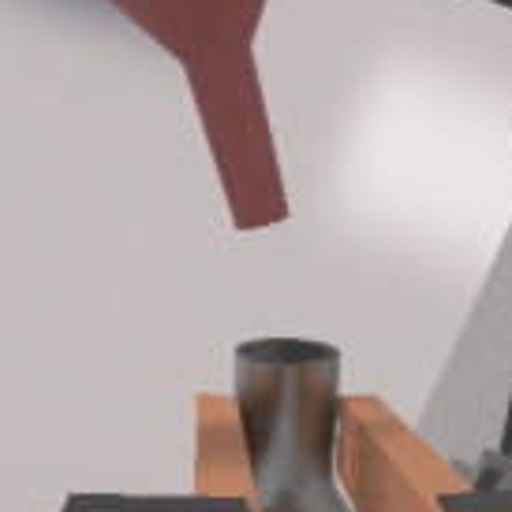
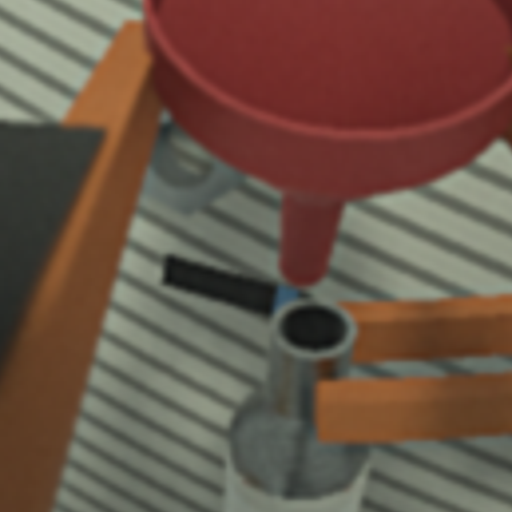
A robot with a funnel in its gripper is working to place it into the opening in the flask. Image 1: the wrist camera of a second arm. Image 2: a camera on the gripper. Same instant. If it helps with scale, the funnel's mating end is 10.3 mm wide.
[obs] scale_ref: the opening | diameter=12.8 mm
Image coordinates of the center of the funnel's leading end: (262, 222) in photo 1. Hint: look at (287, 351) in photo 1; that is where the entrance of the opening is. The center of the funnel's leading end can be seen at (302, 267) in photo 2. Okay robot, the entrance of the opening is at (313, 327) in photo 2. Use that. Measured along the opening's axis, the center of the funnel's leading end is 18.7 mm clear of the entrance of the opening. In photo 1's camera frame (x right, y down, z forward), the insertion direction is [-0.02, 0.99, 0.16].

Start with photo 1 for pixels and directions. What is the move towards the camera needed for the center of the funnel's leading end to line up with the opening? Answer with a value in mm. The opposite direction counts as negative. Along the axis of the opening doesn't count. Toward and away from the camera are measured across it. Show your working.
Photo 1: tip at (262, 222), opening at (287, 351)
Photo 2: tip at (302, 267), opening at (313, 327)
Let g be the gap along the axis, d the offset away from photo 1's camera, and s the offset to the right in photo 1
s ≈ -4.3 mm
In photo 1 it looks 18.8 mm out along the axis: 0.96 g + 0.27 d = 18.8
In photo 2 it looks -2.9 mm across the axis (right is positive): -1.0 d + 0.05 s = -2.9
Solving: g = 18.8 mm, d = 2.7 mm
So: 2.7
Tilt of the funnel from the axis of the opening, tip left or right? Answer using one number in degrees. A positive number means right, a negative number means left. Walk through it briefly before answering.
Tip at (262, 222)
30 mm back along its center line: (208, 24)
If it were straight, that would be at (267, 18)
The difference has a component of 58.2 px left
At about 6.95 px/mm, that's 58.2 / 6.95 = 8.4 mm
Its back end leans asin(8.4 / 30) = 16° that way, so its tip points right
So: 16
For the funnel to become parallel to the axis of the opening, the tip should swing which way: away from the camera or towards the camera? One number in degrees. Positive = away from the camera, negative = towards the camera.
-3
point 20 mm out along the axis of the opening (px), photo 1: (292, 216)
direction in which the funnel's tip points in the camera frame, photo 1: [0.27, 0.95, 0.18]
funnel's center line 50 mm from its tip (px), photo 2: (334, 63)
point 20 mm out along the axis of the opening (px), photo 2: (322, 247)
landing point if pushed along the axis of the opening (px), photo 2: (295, 341)
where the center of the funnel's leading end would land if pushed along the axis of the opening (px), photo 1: (259, 345)
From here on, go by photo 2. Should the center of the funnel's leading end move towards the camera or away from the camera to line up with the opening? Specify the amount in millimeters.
away, 4.1 mm
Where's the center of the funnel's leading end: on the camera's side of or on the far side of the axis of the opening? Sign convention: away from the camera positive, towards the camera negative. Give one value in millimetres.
-4.1
